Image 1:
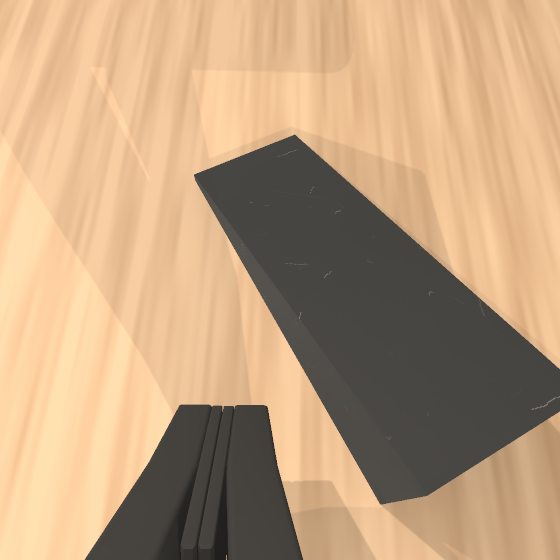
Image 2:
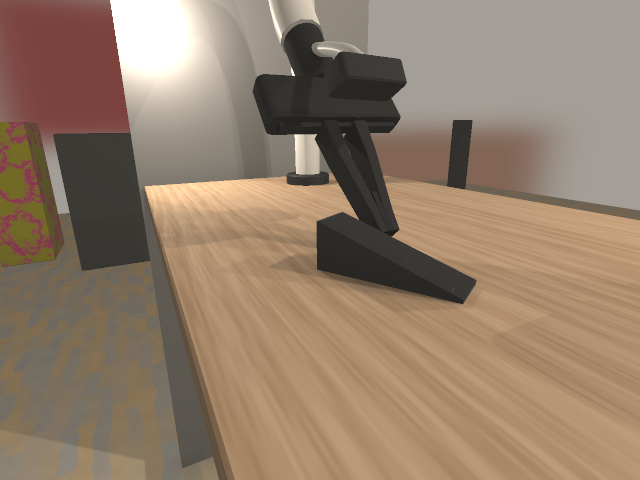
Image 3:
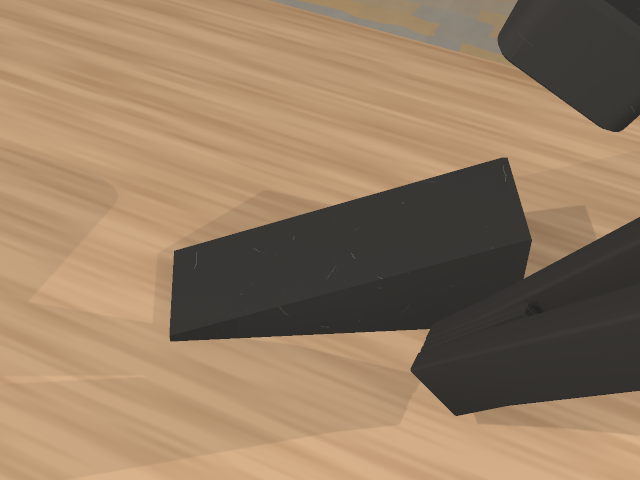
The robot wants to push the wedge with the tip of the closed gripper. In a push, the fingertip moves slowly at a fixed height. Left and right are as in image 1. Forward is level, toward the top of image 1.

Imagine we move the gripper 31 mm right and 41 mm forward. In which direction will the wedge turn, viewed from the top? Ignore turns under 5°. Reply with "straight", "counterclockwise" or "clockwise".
clockwise

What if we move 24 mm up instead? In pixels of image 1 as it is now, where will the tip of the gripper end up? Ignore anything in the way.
(214, 427)

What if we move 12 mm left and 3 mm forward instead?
(171, 432)
